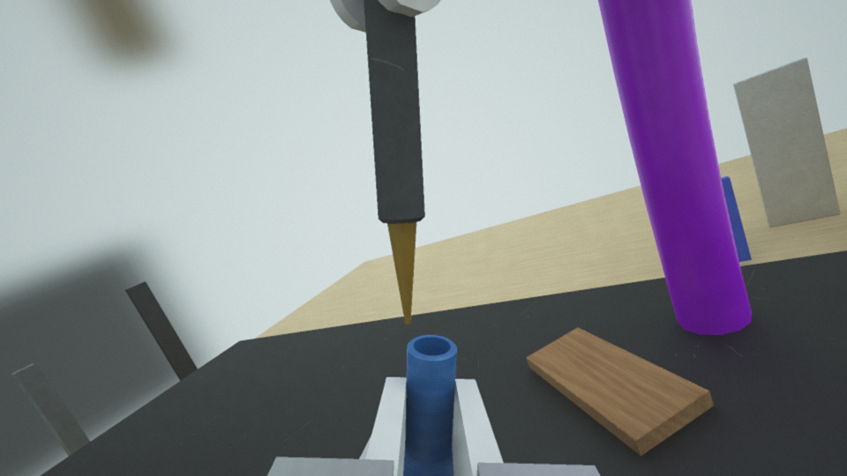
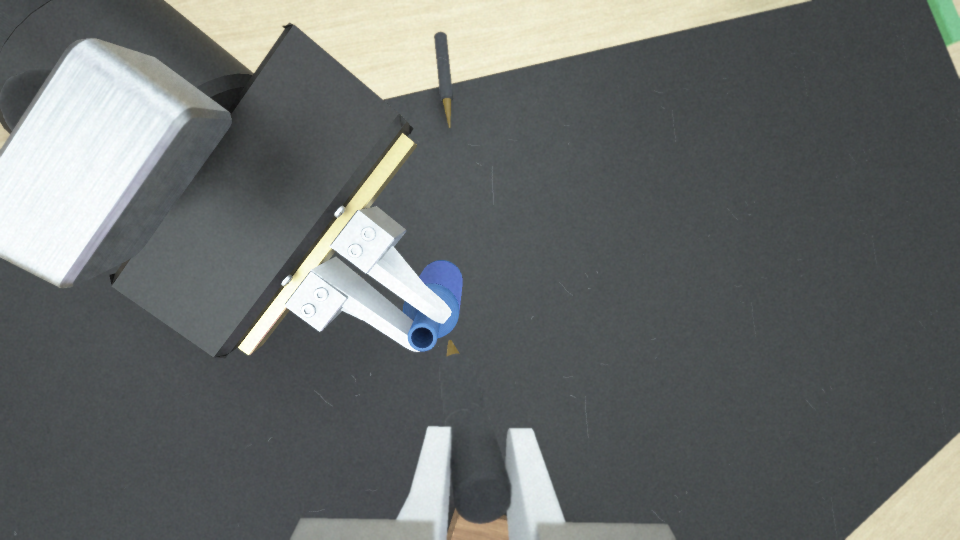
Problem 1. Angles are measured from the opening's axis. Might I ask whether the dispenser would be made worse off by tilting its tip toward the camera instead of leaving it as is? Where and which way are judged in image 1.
Yes
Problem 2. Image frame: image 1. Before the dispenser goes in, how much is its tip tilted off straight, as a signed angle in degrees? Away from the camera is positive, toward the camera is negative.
-6°
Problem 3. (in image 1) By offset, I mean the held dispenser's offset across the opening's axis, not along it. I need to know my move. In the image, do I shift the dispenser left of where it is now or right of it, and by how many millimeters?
Right of it, 6 mm
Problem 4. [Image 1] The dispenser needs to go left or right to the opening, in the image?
Right
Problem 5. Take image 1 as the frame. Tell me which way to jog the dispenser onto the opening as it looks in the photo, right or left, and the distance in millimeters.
Right, 6 millimeters
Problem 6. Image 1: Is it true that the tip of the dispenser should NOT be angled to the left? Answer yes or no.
no
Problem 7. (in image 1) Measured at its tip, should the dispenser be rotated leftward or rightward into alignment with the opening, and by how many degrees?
Leftward, 5°
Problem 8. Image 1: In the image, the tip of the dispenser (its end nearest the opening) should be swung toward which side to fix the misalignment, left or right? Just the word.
left
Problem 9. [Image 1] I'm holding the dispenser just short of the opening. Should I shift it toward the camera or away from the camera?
I should shift it toward the camera.
